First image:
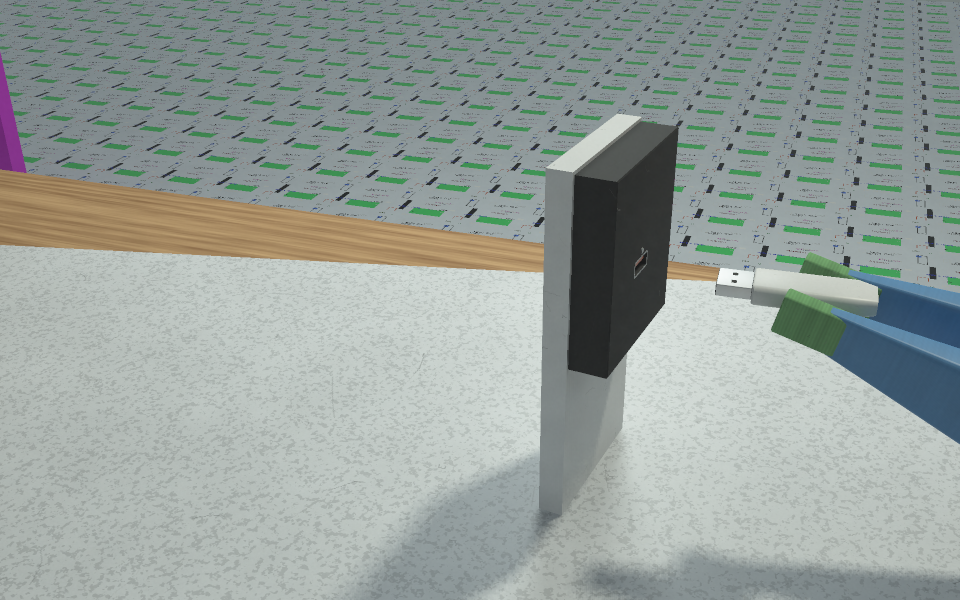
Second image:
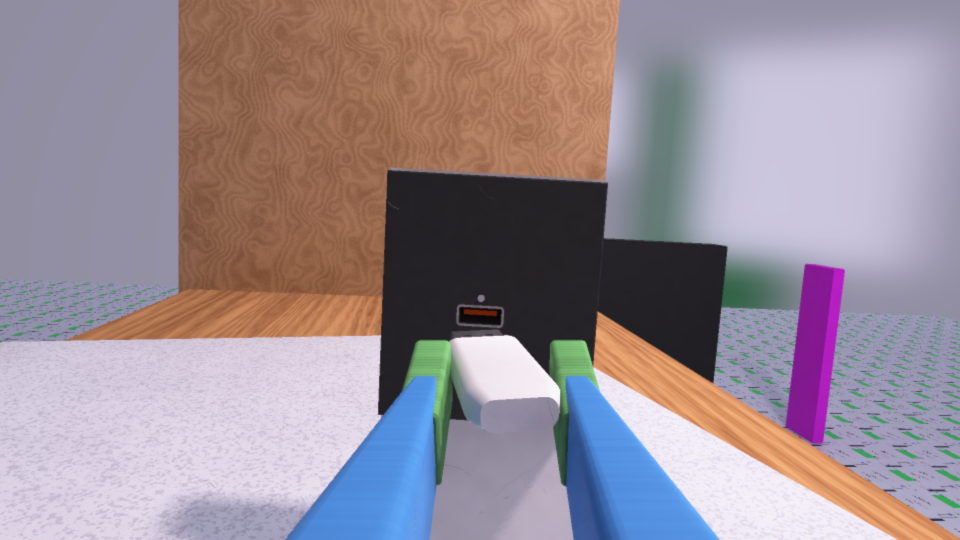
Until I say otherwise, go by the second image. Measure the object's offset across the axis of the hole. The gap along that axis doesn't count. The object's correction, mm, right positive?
1 mm

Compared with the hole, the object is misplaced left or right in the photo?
Left

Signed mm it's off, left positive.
1 mm

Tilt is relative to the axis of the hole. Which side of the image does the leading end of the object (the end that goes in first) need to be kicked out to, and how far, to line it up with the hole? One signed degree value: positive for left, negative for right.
-10°

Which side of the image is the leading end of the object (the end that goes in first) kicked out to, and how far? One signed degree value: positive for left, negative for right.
10°

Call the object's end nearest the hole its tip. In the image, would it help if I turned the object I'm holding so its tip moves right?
Yes

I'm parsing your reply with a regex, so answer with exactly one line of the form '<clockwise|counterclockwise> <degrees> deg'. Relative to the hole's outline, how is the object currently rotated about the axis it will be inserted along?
counterclockwise 4 deg

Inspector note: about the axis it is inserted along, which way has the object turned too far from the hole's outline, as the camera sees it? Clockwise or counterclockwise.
counterclockwise
